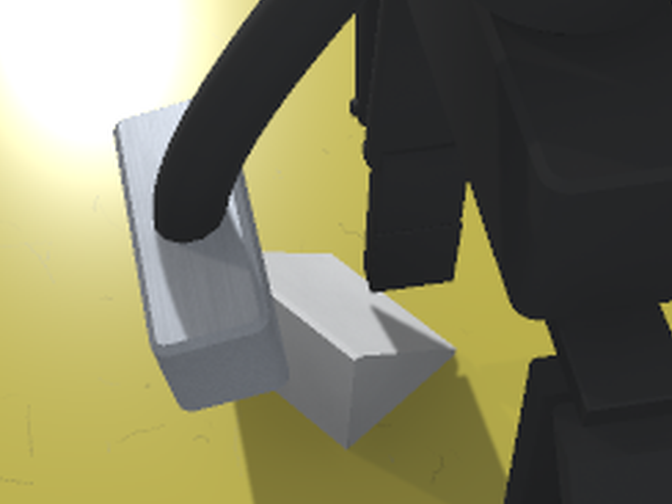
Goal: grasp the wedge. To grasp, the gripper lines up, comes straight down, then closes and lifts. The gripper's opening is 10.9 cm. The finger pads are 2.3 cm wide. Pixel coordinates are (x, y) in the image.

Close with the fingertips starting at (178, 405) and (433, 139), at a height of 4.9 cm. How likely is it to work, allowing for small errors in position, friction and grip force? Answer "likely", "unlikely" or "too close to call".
unlikely
